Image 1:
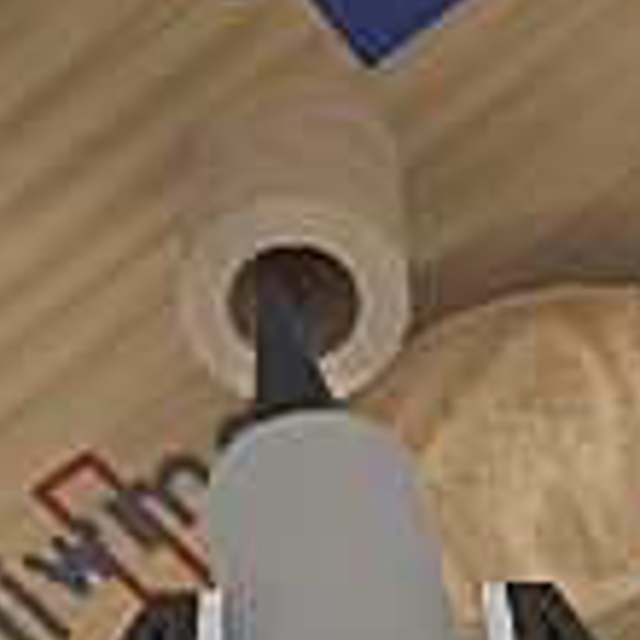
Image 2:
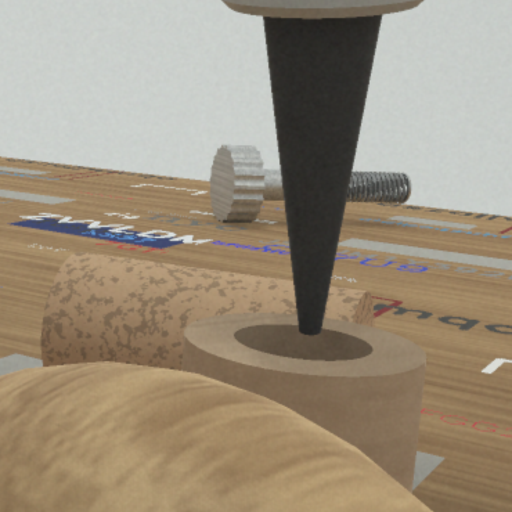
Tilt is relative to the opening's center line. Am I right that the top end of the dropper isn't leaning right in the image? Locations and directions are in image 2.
Yes

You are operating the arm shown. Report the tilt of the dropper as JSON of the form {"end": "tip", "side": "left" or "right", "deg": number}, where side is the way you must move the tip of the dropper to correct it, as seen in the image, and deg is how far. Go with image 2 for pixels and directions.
{"end": "tip", "side": "left", "deg": 3}

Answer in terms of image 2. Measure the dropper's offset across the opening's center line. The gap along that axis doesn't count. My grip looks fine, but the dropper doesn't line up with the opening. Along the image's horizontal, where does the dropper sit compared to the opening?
To the right of it.

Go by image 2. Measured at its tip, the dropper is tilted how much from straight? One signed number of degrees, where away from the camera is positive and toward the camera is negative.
+10°

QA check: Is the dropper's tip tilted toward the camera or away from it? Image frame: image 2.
The tip is tilted 10° away from the camera.

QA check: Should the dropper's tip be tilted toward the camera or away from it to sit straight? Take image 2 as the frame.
The tip should be tilted 10° toward the camera.

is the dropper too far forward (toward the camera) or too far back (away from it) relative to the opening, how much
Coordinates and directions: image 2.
too far back, 3.3 mm
